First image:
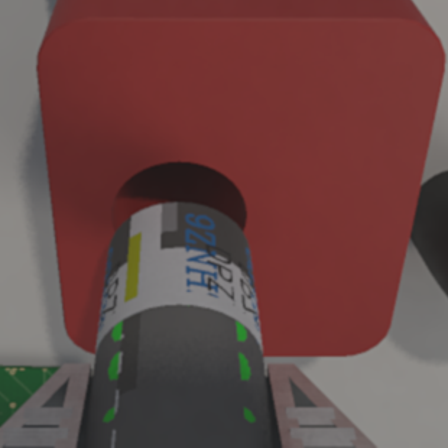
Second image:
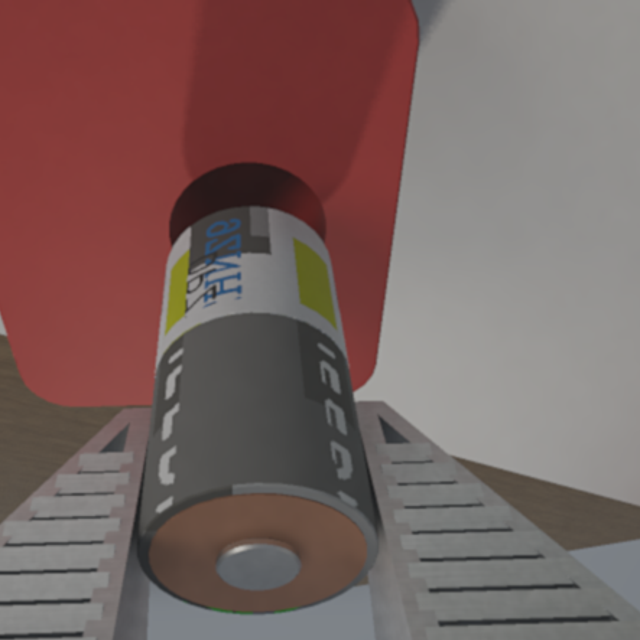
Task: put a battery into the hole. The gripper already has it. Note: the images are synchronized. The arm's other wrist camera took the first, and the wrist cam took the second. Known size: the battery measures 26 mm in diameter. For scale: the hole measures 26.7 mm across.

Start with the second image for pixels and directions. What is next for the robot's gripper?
It's lined up and straight, so slide it straight in.
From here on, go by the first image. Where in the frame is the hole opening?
x=179, y=217
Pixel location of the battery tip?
x=179, y=257
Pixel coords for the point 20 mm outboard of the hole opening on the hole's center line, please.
x=179, y=291
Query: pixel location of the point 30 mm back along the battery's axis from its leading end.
x=179, y=398
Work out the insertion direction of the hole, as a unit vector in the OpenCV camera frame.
[0.00, -0.51, 0.86]
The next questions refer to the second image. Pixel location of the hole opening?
x=247, y=233
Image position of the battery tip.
x=249, y=276
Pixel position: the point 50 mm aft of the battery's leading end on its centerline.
x=258, y=559
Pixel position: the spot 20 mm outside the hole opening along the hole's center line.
x=249, y=309
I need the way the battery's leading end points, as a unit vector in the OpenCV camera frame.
[-0.02, -0.68, 0.73]
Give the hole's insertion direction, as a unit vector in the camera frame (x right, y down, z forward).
[-0.02, -0.68, 0.73]
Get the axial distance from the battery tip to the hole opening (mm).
11.7 mm
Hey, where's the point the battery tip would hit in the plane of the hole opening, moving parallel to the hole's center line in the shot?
x=247, y=234
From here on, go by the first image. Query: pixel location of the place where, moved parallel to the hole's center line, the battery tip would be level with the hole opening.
x=179, y=216
